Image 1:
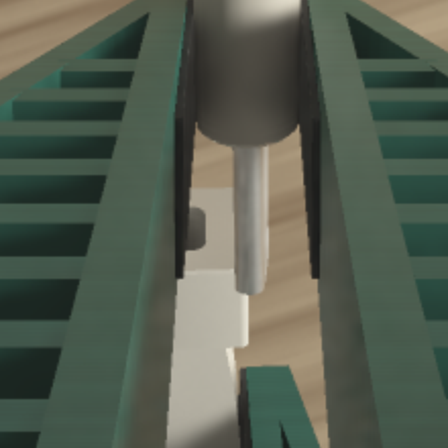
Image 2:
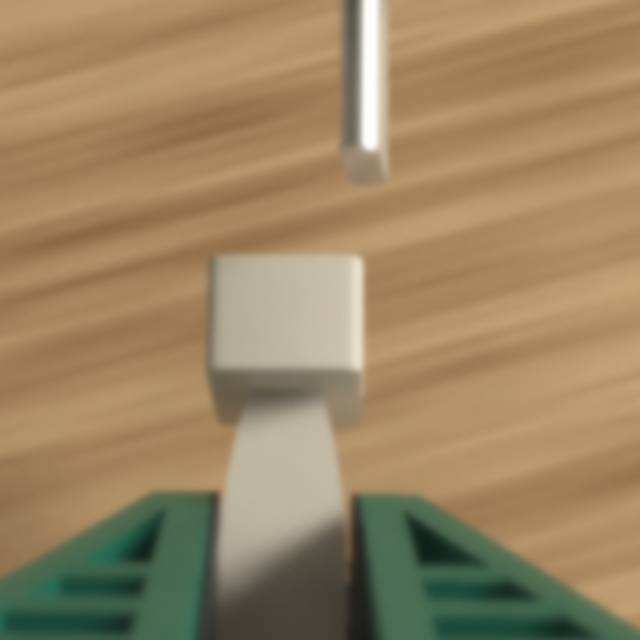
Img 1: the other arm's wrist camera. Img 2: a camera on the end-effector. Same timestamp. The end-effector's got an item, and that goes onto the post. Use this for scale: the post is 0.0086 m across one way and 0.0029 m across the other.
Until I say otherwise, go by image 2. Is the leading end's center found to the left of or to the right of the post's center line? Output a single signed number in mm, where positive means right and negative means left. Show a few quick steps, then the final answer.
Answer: Leading end at x=288, y=289, post at x=363, y=166
Gap along the axis ≈ 4.4 mm
Pushed straight on, it lands at x=288, y=237
Its miss has a component of 74.0 px left
Scale that way ≈ 12.94 px/mm
Offset = 74.0 / 12.94 = 5.7 mm
Answer: -5.7
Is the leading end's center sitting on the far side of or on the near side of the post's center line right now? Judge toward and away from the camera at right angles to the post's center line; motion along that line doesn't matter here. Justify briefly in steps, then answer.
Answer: Image 2: leading end at x=288, y=289, post at x=363, y=166
Image 1: leading end at x=188, y=228, post at x=251, y=271
Let g be the gap along the axis, d the offset away from image 2's camera, and s the offset to the right in image 2
s ≈ -5.7 mm
In image 2 it looks 9.8 mm out along the axis: 0.94 g + 0.35 d + 0.01 s = 9.8
In image 1 it looks -4.6 mm out along the axis: 0.85 g - 0.52 d - 0.03 s = -4.6
Solving: g = 4.4 mm, d = 16.4 mm
Answer: Far side
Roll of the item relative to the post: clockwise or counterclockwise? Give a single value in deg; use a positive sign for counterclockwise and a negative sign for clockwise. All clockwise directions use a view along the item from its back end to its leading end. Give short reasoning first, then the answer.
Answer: Across its leading end, its midline runs from x=214, y=288 to x=362, y=289
Matched to the post, that would run from x=215, y=291 to x=361, y=286
So it's rolled about 6° clockwise
Answer: -6
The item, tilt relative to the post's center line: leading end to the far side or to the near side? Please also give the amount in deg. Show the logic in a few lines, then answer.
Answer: If it were straight, the item would be seen about 72° from end-on
It's seen about 72° from end-on
Its back end leans 72 - 72 = 0°
Answer: 0 degrees
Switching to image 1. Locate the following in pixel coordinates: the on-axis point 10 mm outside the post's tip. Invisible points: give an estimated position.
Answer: x=253, y=359
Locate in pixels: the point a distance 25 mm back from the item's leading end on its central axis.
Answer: x=194, y=427
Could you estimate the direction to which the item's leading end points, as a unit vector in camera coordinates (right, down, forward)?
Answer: [-0.01, -0.93, -0.36]
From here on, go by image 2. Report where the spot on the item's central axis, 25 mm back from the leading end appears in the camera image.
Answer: x=284, y=597
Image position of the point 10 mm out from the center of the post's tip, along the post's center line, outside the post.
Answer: x=363, y=295
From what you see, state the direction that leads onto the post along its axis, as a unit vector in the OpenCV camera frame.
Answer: [0.01, -0.96, 0.27]
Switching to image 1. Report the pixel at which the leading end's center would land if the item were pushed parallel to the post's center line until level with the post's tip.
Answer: x=188, y=191
